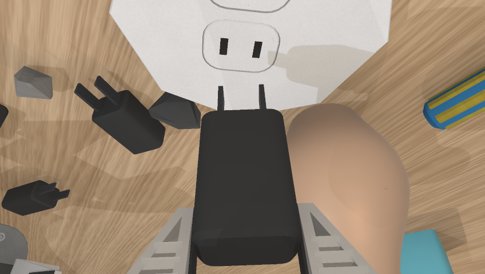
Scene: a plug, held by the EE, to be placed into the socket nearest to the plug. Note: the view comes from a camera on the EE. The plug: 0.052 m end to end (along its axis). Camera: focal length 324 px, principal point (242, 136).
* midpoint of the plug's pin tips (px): (241, 92)
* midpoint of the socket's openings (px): (240, 48)
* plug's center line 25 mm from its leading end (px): (243, 152)
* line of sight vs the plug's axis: 40°
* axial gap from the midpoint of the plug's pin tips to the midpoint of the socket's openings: 26.7 mm
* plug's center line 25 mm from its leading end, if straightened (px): (241, 157)
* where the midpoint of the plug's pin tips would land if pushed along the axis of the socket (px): (241, 40)
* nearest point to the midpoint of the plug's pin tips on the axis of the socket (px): (240, 99)
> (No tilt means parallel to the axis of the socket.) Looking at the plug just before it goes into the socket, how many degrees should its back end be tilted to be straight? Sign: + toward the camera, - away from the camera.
-5°
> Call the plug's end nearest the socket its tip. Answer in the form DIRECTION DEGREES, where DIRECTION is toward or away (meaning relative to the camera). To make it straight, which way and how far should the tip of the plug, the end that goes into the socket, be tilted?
toward 5
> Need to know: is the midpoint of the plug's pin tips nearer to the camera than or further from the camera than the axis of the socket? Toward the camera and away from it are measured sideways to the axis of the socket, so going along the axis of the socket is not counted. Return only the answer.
nearer
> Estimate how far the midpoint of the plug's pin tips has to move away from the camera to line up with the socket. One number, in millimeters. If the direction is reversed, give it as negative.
3.5
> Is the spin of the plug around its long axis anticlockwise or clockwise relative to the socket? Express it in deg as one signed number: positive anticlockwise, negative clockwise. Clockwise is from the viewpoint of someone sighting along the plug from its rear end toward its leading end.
8
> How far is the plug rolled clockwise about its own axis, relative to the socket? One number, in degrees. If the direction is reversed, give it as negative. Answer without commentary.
-8
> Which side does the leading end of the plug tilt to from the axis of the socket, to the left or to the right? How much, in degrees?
left, 1°
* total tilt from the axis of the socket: 5°
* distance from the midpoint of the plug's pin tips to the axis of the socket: 3.5 mm
